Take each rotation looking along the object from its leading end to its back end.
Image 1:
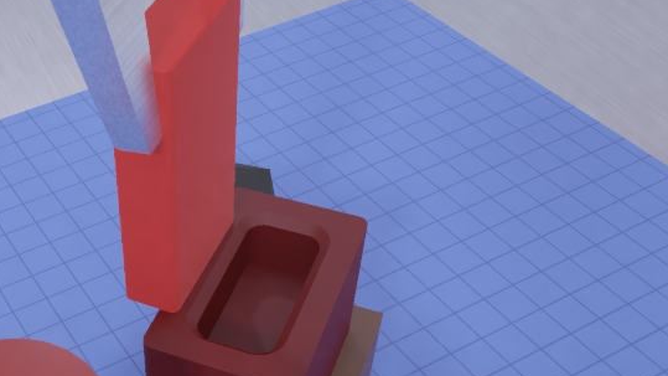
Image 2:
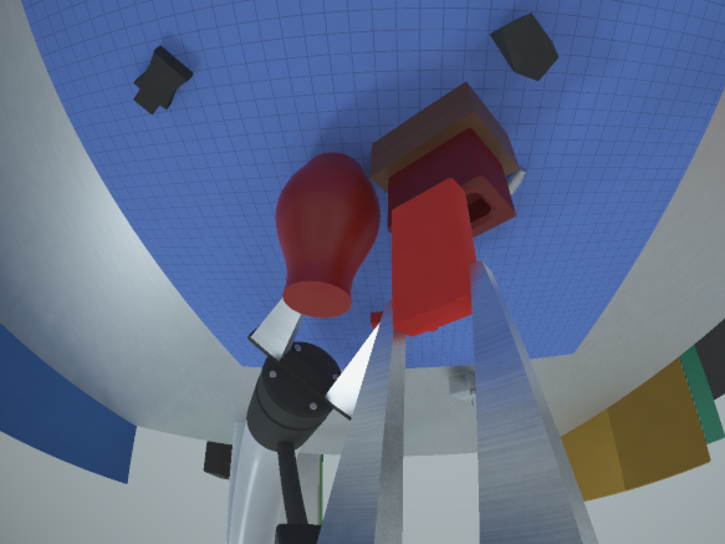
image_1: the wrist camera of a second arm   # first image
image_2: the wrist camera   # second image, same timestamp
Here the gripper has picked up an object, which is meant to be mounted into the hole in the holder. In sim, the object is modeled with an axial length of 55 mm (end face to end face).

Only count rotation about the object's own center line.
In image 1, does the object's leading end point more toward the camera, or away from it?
away
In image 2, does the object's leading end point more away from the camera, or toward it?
away
